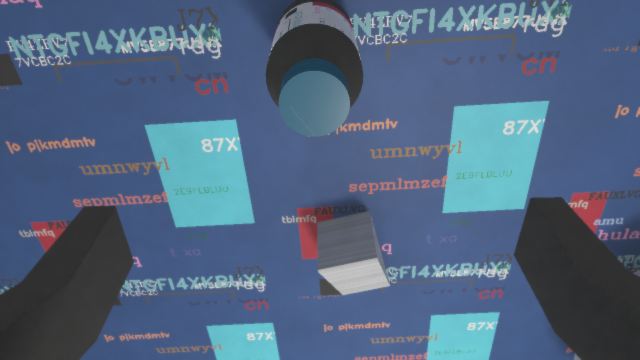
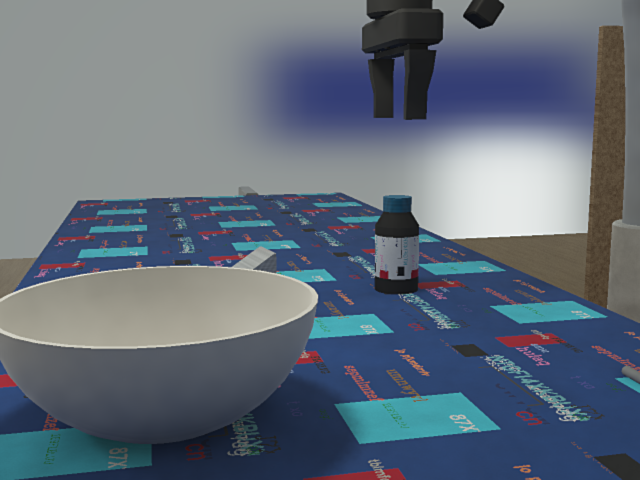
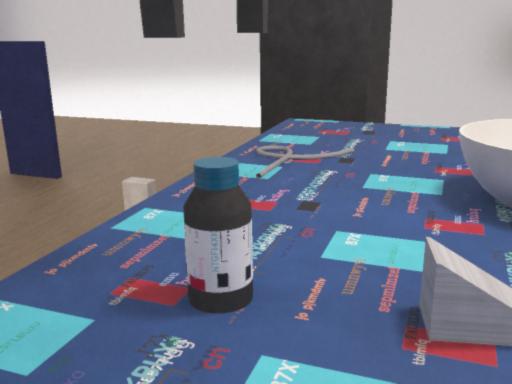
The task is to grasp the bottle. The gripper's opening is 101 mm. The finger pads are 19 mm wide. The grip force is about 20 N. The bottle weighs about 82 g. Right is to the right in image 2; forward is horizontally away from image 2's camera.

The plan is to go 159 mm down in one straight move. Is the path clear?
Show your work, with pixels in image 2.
Path of the gripper's tip: [398, 118] to [396, 280]
Height above the table: 169 mm to 10 mm
After 135 mm, the body of the gripper hits the bottle at [391, 198].
Answer: No.
